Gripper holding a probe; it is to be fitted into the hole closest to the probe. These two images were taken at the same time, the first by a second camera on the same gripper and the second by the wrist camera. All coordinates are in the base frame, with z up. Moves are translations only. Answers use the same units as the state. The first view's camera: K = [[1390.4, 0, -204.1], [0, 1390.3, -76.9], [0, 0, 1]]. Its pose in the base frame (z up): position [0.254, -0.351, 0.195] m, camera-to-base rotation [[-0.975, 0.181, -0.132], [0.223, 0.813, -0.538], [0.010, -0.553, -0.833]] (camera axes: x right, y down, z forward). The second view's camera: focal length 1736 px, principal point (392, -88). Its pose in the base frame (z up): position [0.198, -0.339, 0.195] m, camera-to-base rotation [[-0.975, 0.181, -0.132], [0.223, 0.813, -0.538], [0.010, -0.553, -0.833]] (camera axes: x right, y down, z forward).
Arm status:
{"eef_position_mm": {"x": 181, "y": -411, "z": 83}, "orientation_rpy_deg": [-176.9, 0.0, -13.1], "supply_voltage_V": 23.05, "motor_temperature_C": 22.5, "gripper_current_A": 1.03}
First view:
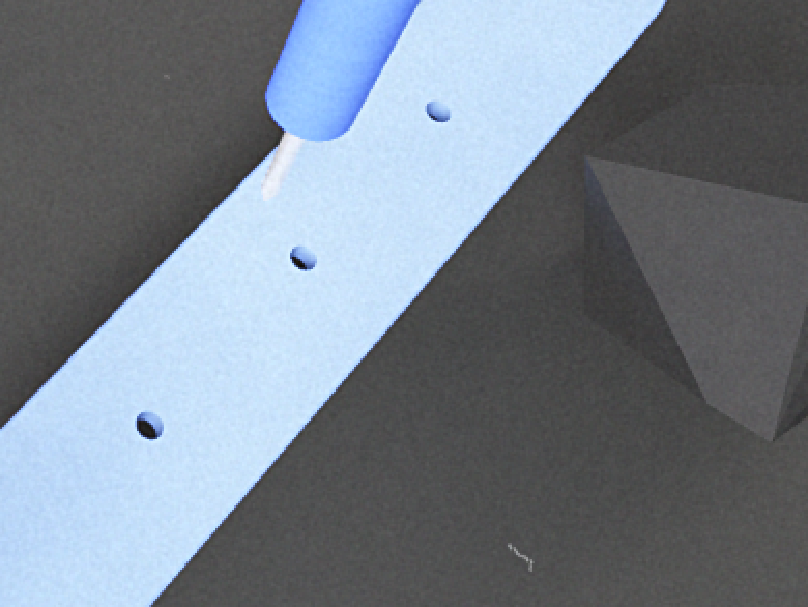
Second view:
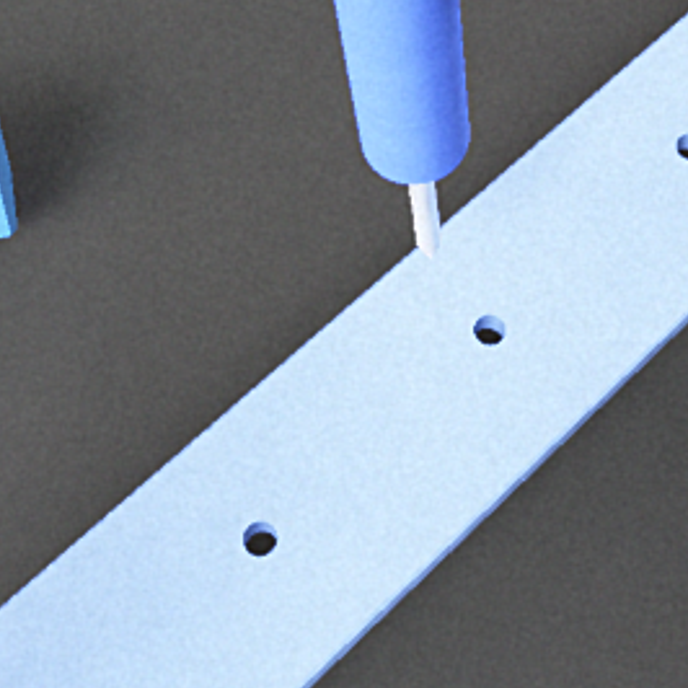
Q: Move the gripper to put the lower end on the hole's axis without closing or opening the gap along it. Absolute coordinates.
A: {"x": 176, "y": -405, "z": 83}
